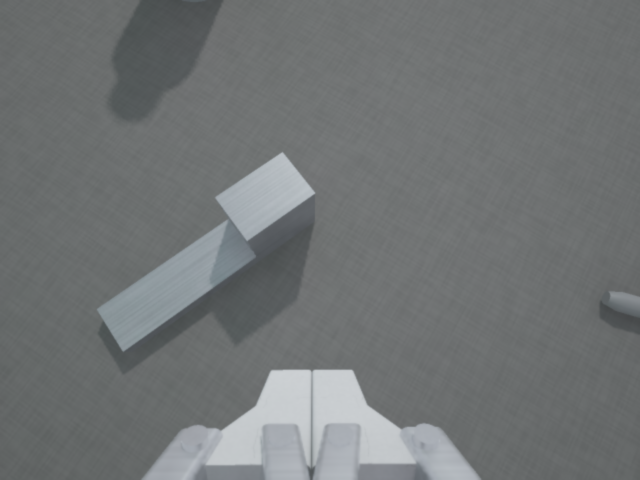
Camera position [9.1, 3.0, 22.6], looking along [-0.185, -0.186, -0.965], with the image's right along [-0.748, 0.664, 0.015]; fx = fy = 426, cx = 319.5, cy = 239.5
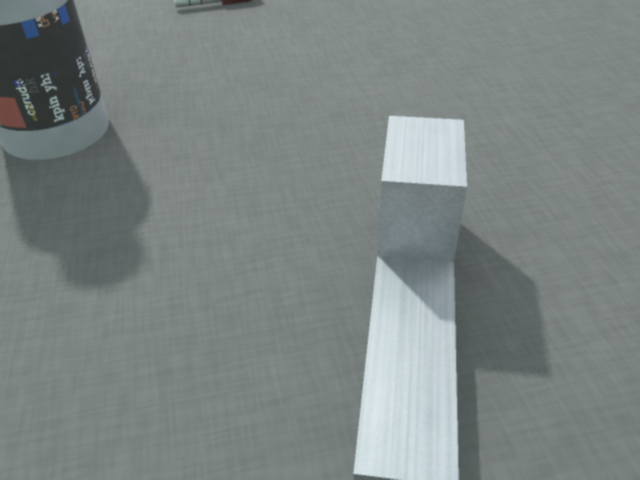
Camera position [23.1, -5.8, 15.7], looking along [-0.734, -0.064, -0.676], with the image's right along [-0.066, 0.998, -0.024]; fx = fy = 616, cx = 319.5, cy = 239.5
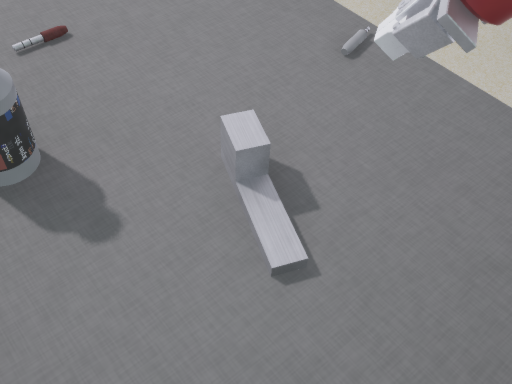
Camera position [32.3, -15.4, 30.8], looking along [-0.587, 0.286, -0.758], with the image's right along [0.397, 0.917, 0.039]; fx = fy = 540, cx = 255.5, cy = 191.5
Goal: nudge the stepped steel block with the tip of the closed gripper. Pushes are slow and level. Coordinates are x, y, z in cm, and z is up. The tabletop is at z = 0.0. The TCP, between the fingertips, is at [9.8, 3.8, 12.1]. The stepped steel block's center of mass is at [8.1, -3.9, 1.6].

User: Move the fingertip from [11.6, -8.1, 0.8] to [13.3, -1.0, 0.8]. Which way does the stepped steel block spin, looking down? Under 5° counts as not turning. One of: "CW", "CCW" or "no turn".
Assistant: CCW
